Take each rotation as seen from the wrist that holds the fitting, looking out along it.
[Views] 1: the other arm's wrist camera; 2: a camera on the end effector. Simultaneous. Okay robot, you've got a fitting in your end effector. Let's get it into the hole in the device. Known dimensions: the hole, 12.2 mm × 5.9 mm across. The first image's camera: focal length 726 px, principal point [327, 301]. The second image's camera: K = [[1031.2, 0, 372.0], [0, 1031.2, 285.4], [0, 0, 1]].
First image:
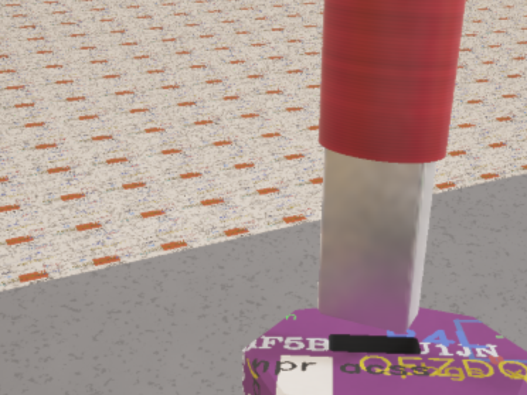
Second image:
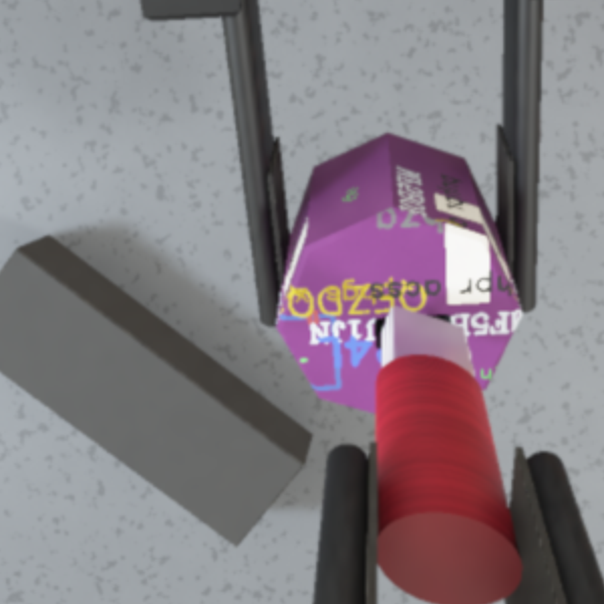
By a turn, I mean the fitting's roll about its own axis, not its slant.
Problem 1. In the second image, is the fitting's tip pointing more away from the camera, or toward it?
Away

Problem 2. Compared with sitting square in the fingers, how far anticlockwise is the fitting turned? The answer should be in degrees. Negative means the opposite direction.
-16

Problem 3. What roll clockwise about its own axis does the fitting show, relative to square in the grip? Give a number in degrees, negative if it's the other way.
16
